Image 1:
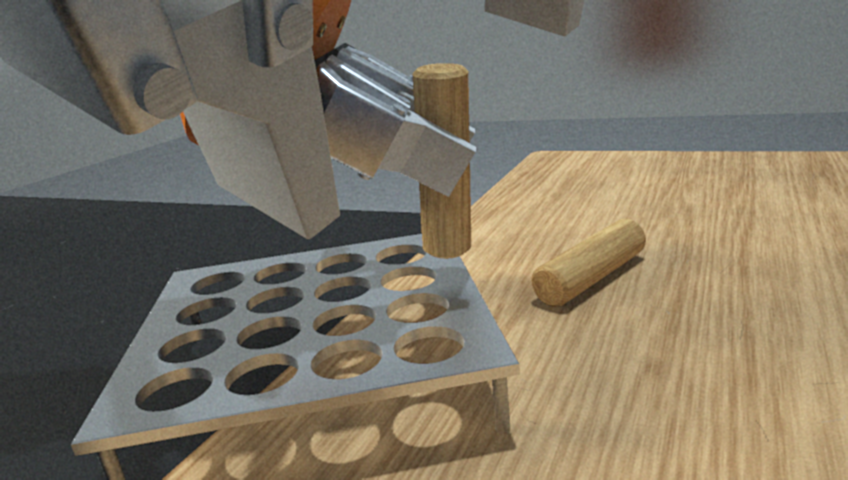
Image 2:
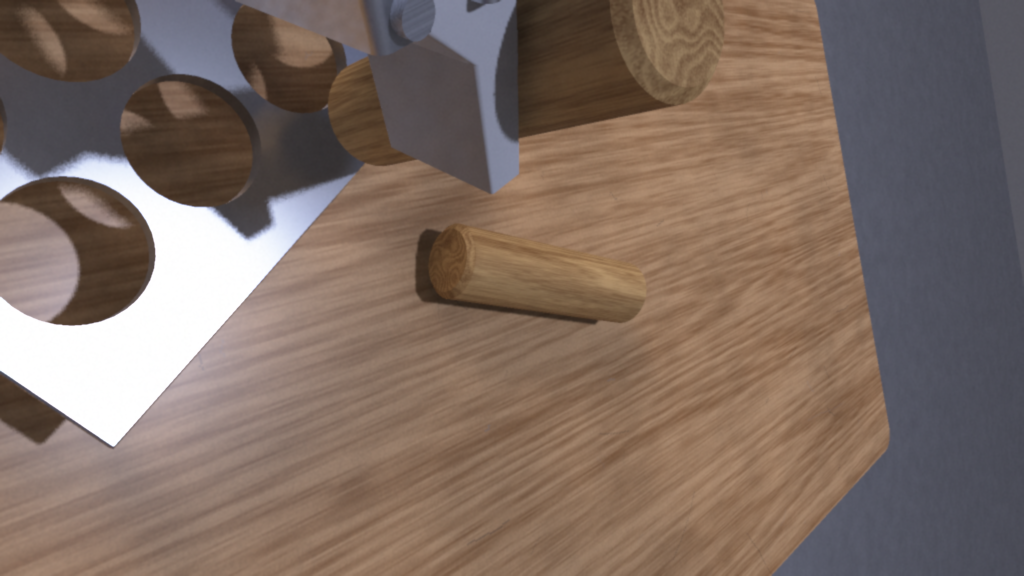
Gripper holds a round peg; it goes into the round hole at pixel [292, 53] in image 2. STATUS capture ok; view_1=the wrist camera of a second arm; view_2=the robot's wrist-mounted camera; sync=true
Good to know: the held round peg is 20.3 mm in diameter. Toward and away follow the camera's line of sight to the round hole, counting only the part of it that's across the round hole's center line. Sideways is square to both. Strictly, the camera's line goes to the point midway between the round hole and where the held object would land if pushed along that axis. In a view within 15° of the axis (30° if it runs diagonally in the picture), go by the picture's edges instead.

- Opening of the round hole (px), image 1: (408, 278)
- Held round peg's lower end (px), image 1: (447, 248)
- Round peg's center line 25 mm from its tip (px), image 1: (445, 193)
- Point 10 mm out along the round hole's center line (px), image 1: (405, 256)
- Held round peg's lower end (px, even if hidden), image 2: (373, 114)
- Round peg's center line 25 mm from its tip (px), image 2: (443, 91)
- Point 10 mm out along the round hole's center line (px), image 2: (315, 35)
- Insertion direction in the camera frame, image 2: [-0.67, 0.07, 0.74]
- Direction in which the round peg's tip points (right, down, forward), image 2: [-0.63, -0.03, 0.77]
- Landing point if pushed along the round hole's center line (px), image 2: (344, 129)
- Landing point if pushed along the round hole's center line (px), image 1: (449, 274)
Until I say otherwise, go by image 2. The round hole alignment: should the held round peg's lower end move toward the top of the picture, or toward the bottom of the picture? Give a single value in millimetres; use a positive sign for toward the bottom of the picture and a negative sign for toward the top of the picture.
-17.6
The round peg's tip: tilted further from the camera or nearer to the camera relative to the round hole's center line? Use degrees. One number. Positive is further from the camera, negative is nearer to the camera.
6
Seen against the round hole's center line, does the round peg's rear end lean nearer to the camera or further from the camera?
Nearer
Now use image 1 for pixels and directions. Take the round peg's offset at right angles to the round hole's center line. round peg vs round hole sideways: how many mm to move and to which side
17.5 mm, left
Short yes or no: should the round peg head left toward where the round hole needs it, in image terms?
Yes
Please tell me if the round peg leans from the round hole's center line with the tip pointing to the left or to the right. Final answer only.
Left
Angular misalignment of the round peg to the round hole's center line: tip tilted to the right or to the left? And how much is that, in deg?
3° left
